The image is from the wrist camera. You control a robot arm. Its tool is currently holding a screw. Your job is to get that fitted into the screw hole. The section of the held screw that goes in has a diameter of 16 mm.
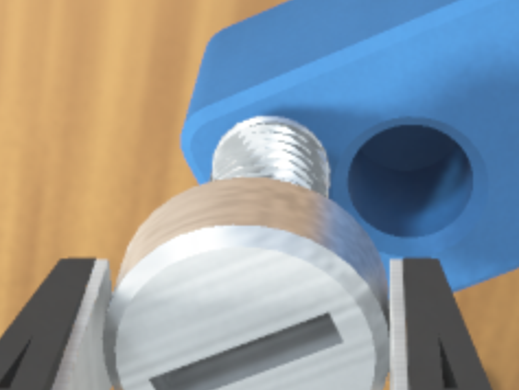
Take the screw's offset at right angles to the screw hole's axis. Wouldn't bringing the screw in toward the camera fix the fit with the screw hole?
No
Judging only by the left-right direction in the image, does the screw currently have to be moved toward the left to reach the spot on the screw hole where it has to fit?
No
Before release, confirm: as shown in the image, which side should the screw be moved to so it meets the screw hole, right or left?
Right
